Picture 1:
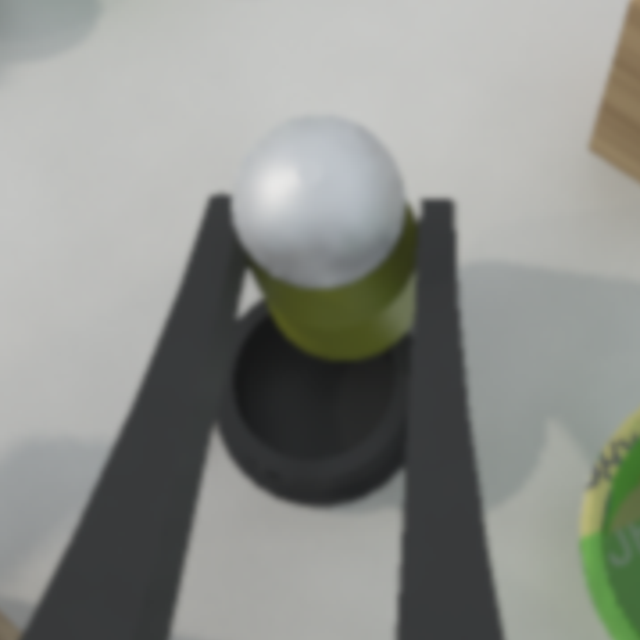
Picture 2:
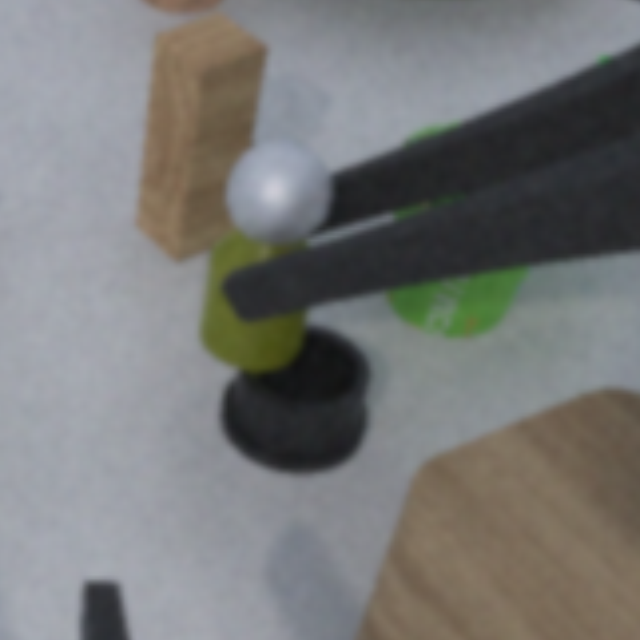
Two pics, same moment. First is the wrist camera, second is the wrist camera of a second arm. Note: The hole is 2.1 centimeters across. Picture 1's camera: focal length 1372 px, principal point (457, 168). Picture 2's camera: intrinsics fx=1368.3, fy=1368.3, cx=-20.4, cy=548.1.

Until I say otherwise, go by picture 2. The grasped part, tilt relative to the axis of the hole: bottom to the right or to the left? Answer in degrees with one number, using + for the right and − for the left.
0
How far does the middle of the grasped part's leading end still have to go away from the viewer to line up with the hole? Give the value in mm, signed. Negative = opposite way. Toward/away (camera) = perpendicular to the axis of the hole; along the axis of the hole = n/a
-5.4
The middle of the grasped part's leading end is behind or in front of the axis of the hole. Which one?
behind
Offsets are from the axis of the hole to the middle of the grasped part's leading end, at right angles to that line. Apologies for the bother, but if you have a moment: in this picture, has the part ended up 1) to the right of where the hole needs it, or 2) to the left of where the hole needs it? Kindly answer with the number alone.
2
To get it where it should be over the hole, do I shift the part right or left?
right
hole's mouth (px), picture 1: (313, 377)
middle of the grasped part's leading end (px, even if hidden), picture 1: (346, 283)
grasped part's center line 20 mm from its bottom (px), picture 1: (332, 240)
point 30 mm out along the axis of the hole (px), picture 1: (289, 323)
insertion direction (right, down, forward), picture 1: [-0.01, 0.34, 0.94]
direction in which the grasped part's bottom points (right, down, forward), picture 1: [0.01, 0.33, 0.94]
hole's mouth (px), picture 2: (304, 366)
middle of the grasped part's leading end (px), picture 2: (249, 336)
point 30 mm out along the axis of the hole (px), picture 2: (334, 244)
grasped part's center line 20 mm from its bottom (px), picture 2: (265, 258)
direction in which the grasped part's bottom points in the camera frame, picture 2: [0.00, 0.61, 0.79]
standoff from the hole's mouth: 0.3 mm
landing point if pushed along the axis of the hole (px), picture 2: (249, 337)
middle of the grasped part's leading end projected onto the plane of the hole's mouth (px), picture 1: (346, 283)
